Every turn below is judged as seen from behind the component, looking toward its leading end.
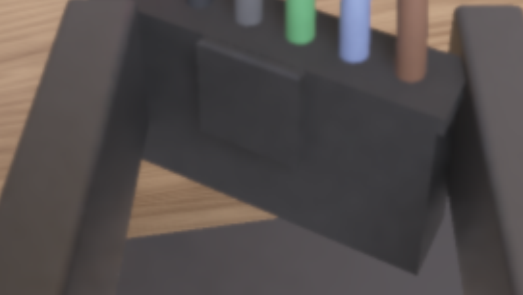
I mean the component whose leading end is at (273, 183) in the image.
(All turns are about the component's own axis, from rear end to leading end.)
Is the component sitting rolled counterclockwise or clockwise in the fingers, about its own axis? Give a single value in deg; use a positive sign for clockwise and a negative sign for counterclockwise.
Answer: 26
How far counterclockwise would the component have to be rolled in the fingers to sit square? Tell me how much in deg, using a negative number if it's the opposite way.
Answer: 26
